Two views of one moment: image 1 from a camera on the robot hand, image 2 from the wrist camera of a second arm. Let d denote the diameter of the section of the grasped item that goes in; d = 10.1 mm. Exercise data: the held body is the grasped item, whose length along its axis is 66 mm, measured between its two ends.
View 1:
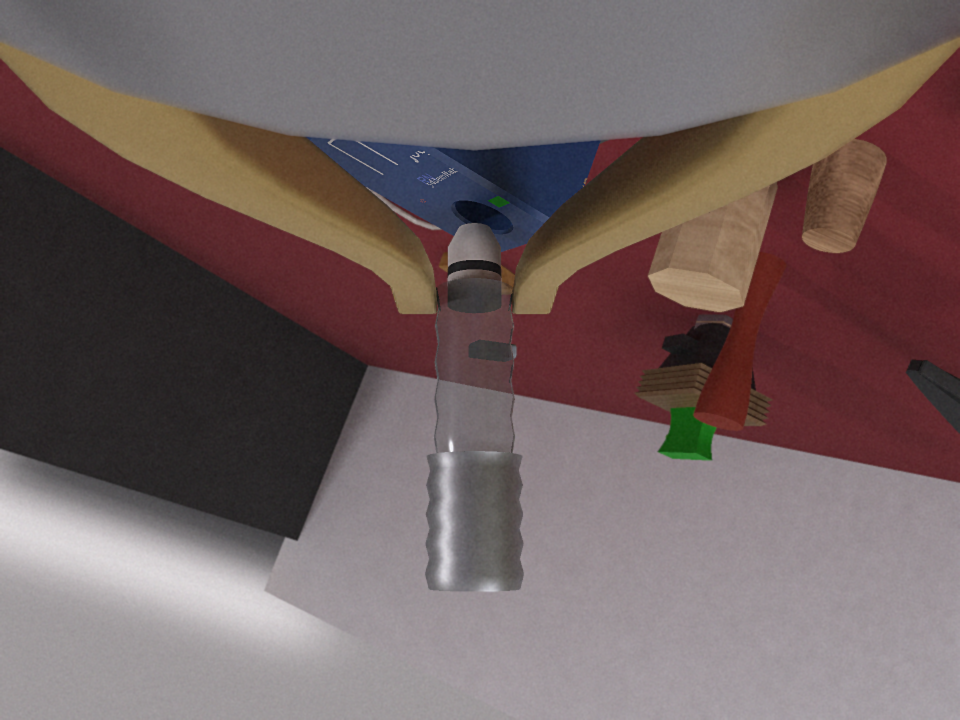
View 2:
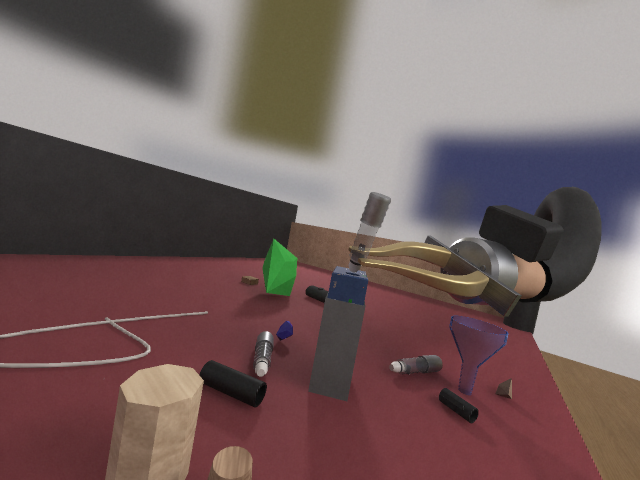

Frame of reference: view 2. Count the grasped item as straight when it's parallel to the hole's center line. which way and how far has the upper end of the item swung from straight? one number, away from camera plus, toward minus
-18°
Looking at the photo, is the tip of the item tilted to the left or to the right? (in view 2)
To the left.
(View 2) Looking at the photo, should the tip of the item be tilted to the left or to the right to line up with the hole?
To the right.
